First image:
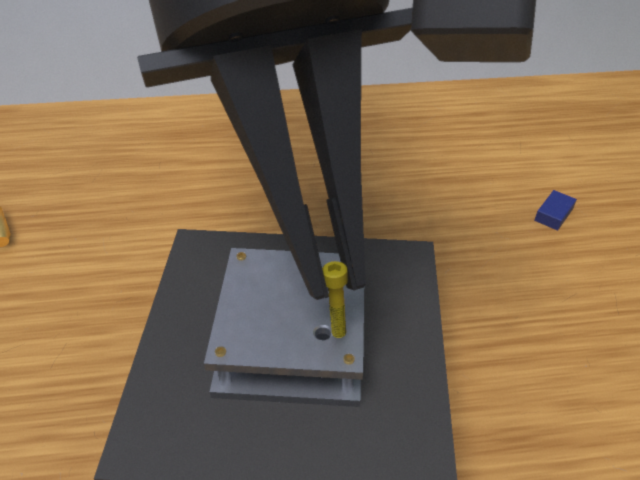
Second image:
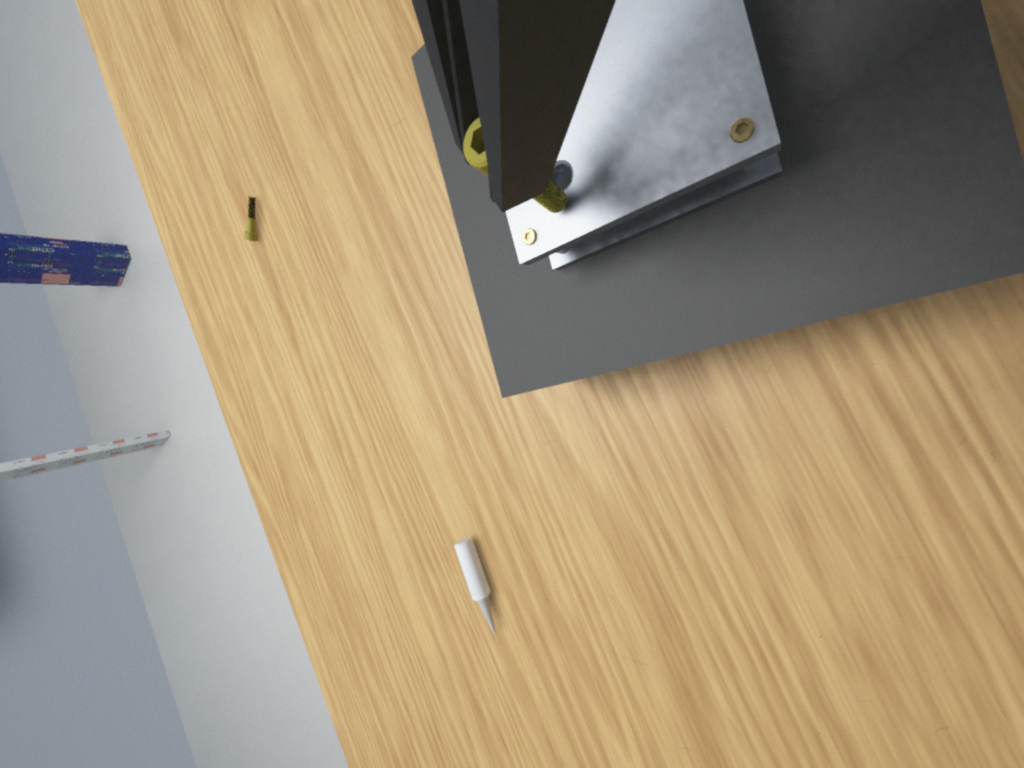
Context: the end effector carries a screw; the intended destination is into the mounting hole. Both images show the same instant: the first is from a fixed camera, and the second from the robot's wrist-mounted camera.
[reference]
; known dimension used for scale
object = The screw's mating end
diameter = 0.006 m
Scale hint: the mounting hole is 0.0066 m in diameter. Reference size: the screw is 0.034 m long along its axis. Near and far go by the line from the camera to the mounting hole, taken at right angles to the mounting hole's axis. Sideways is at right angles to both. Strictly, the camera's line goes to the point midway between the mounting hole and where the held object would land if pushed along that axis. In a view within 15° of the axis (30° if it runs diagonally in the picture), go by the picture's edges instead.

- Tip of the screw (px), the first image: (339, 332)
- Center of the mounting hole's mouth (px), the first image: (322, 332)
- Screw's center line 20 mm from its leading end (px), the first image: (336, 295)
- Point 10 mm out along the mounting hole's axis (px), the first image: (323, 316)
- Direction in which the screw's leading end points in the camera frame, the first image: [0.07, 0.79, 0.61]
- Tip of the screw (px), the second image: (556, 201)
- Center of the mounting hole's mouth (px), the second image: (559, 176)
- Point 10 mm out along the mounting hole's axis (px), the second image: (539, 165)
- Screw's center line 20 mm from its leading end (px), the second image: (518, 169)
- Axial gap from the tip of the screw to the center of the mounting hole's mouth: 2 mm
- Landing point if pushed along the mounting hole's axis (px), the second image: (560, 203)
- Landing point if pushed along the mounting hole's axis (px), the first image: (338, 336)
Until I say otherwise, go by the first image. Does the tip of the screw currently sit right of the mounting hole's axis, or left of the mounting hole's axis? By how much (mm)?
6 mm right
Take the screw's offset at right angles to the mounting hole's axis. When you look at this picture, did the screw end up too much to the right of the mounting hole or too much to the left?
right
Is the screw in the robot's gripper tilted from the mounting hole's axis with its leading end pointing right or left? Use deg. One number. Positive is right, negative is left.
+5
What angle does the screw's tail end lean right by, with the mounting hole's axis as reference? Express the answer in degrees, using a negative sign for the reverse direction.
-5
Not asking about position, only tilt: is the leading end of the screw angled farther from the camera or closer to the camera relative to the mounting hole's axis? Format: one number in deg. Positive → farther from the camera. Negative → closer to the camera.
-6
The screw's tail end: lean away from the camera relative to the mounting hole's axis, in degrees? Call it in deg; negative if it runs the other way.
+6
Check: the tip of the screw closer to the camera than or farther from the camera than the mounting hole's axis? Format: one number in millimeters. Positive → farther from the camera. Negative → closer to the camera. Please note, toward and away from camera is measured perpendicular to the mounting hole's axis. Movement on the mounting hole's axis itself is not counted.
-2
